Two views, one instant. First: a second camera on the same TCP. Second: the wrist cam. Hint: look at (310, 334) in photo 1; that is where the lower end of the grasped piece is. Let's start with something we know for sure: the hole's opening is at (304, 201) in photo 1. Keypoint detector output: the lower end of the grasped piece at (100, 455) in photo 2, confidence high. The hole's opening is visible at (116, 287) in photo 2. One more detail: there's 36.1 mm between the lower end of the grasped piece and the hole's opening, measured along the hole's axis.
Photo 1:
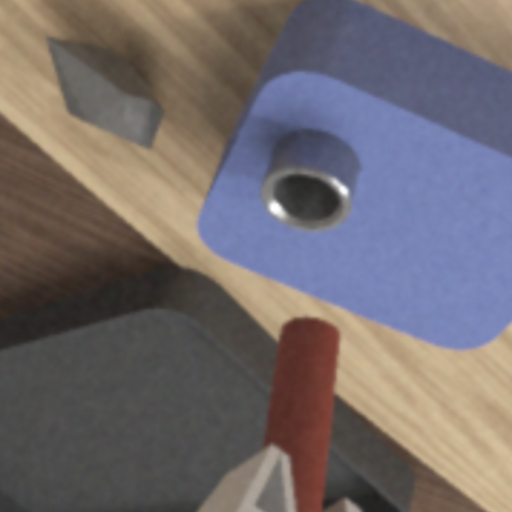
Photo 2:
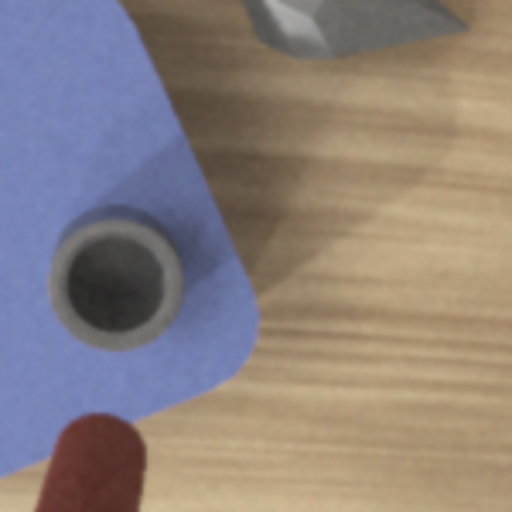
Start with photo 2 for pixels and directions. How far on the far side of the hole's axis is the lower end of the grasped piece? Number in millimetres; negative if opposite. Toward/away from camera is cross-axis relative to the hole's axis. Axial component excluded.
+10

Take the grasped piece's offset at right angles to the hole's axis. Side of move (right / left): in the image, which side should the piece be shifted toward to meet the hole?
Right

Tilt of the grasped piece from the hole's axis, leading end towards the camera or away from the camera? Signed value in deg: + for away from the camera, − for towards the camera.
-3

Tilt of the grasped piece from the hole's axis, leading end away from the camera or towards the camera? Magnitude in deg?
Towards, 3°
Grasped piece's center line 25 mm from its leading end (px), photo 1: (293, 460)
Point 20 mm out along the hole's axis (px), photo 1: (282, 276)
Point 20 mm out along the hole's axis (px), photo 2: (117, 328)
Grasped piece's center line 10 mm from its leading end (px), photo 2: (91, 496)
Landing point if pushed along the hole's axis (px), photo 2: (101, 357)
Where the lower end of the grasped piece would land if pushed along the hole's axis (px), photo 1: (347, 188)
